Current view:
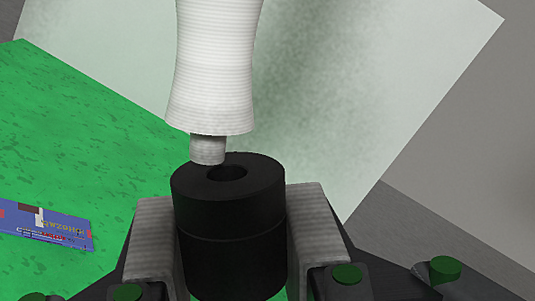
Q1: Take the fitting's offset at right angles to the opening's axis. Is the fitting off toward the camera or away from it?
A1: away
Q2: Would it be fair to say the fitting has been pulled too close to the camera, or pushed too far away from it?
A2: pushed
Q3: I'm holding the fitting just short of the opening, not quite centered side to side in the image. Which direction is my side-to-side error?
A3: Leftward.
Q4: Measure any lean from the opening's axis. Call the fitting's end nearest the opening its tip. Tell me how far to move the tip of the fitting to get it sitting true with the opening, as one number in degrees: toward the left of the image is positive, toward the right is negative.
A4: -10.2°
